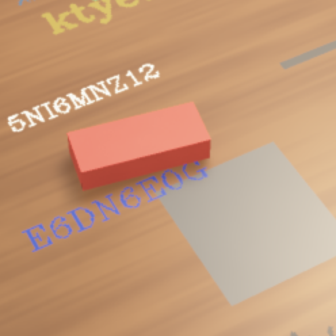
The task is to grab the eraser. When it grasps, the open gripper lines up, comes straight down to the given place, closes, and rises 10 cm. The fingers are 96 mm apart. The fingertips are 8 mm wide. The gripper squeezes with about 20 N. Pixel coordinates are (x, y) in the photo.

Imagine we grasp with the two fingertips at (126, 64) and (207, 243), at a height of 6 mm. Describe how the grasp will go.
It's held firmly, and lifts cleanly.
